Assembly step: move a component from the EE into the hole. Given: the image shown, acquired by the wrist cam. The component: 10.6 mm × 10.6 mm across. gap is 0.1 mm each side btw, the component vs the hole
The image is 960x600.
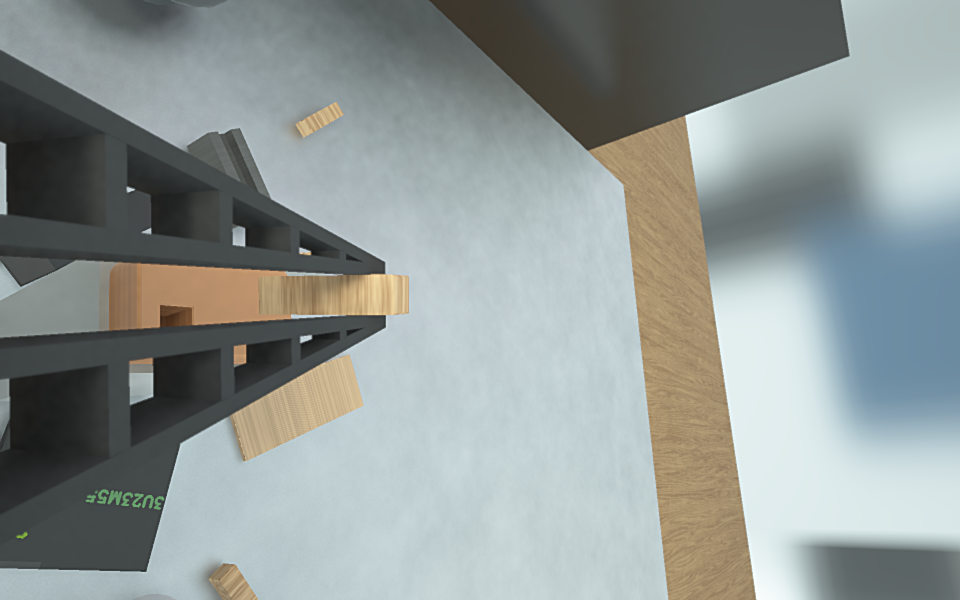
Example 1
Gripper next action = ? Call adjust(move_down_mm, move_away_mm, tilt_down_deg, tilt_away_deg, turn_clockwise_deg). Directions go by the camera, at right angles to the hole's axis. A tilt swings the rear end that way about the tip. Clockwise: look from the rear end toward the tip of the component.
adjust(-0.9, 0.8, -15, -16, 8)

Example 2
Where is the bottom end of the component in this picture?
(269, 295)

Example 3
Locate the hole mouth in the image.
(177, 321)

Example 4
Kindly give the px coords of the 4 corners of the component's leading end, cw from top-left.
(258, 278), (279, 279), (279, 311), (258, 312)

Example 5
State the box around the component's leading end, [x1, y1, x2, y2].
[258, 278, 279, 312]

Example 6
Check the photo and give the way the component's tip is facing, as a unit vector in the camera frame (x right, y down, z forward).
[-0.96, 0.00, 0.27]

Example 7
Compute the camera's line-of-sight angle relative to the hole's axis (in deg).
29 degrees

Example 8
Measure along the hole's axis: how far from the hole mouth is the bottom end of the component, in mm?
51.3 mm

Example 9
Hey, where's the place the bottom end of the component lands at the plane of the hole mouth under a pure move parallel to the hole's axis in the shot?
(176, 324)

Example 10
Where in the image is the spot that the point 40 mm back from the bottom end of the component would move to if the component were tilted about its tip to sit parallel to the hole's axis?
(367, 264)

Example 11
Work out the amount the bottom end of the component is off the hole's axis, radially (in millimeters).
1.2 mm
